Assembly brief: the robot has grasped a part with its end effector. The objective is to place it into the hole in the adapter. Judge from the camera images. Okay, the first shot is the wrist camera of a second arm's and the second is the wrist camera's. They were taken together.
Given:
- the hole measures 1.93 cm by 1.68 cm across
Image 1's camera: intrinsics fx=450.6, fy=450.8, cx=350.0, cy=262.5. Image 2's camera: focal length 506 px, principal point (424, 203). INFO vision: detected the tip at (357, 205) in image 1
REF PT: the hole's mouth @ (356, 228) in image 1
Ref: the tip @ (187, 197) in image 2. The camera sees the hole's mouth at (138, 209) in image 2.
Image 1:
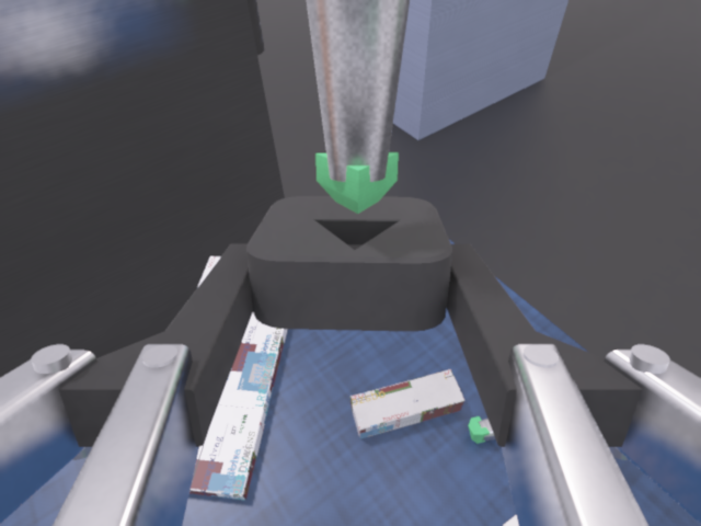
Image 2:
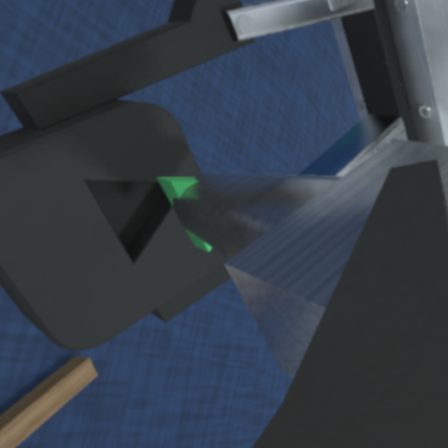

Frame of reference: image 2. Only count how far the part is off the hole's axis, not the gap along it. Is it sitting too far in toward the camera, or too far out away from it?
Too far out away from it

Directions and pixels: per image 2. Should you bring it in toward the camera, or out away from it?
In toward the camera

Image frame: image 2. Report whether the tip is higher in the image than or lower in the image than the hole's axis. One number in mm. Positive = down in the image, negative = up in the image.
-6

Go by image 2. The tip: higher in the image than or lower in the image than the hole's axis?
higher

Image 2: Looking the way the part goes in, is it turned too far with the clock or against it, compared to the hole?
Against it

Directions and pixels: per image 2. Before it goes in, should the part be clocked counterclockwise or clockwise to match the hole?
clockwise
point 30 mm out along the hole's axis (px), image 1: (357, 80)
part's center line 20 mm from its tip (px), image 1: (357, 97)
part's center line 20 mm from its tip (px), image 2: (243, 215)
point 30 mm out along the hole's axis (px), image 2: (217, 241)
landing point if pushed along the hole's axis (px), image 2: (169, 191)
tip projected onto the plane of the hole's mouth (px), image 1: (357, 241)
